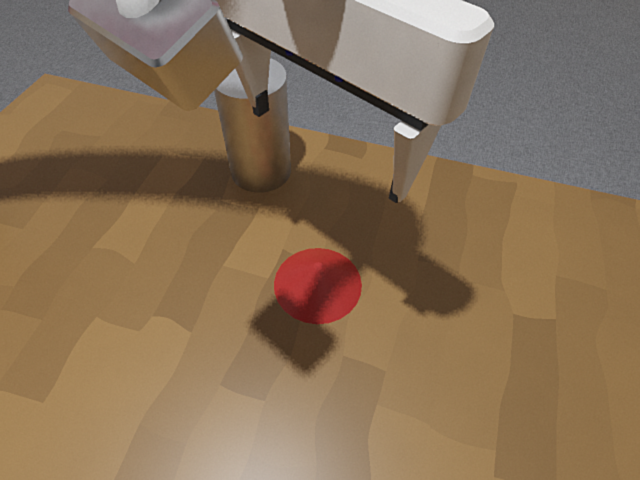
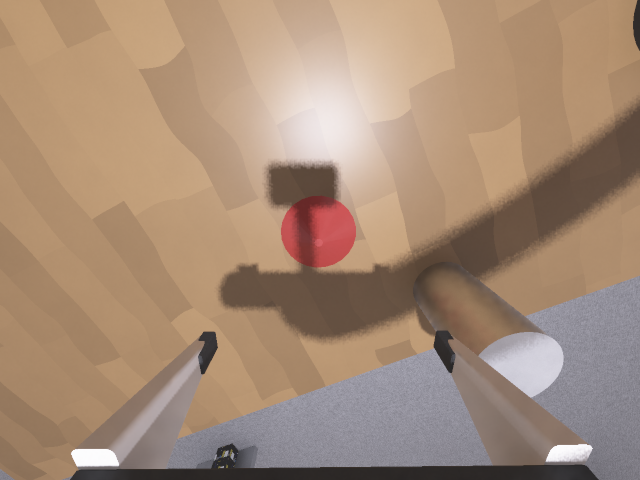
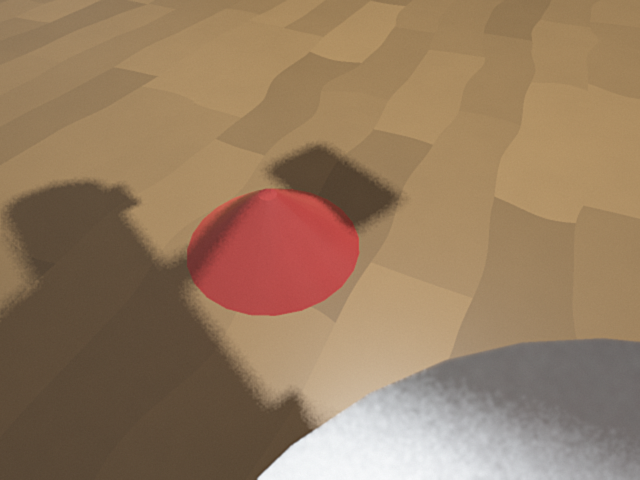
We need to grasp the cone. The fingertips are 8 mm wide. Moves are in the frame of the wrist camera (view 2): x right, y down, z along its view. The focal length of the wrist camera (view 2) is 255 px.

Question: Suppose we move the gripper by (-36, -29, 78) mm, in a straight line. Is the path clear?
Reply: Yes.

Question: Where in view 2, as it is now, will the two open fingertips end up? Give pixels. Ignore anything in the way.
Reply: (211, 265) and (346, 265)

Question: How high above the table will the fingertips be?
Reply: 71 mm

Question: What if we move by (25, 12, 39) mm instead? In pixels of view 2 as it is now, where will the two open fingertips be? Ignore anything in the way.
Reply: (278, 334) and (444, 333)

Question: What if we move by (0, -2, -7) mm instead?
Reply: (211, 340) and (440, 339)

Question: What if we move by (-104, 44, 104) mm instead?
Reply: (148, 343) and (269, 342)

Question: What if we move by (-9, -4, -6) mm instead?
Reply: (192, 335) and (420, 334)
